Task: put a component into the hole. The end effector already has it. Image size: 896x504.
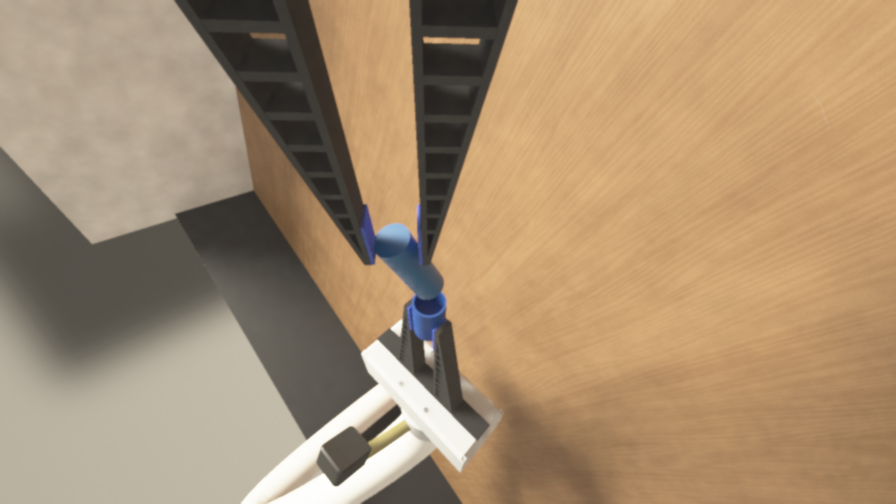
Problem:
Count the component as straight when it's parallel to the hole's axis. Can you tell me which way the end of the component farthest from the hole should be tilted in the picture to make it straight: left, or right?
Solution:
Right
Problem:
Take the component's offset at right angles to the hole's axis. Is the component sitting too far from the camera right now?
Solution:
No
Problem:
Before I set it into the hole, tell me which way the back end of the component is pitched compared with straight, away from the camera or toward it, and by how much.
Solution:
Toward the camera by 9°
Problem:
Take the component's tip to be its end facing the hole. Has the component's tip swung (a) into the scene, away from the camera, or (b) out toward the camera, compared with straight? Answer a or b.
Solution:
a
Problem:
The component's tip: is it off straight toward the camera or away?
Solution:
Away, by 9°.
